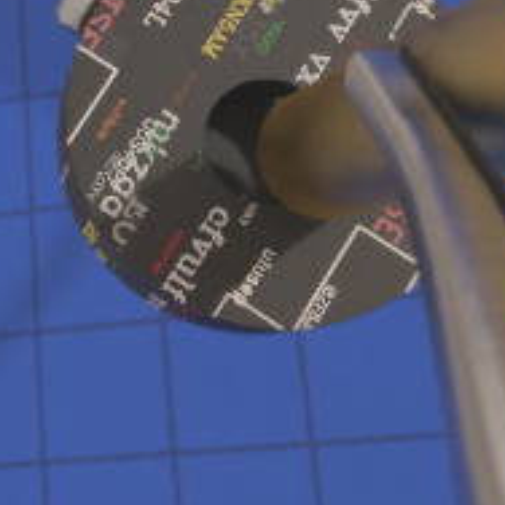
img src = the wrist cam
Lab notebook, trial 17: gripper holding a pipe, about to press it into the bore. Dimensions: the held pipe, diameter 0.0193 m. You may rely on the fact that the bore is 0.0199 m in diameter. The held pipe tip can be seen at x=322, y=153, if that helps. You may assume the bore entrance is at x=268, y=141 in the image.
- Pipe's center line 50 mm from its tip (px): x=442, y=110
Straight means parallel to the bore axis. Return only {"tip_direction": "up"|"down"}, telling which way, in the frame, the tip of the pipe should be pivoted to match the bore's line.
{"tip_direction": "down"}
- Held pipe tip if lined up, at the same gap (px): x=282, y=130
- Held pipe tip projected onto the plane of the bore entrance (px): x=306, y=163
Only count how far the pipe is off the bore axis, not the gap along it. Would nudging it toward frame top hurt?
No
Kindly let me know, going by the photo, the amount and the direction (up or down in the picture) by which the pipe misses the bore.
Down, 3.4 mm
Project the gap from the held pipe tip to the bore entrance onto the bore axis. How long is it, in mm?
Hard to tell when looking along the axis: roughly 0 to 19 mm. A side view would settle it.
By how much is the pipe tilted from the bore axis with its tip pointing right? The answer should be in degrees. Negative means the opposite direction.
-2
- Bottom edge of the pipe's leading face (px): x=325, y=219
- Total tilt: 4°
